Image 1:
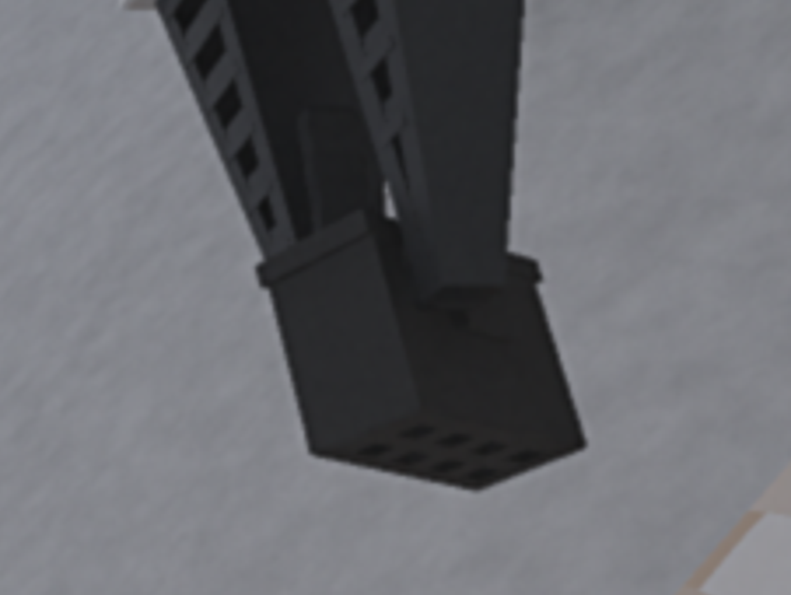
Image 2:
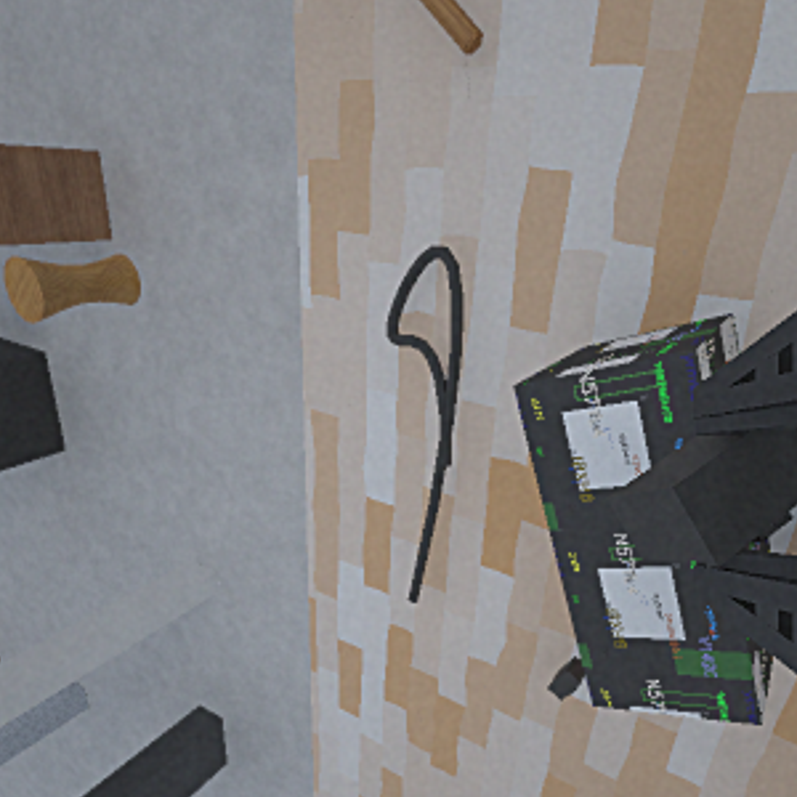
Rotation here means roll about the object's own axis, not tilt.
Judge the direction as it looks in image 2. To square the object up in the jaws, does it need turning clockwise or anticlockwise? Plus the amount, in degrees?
30.5 degrees clockwise
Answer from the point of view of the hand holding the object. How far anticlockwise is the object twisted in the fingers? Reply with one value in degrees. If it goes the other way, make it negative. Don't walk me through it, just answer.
30.5
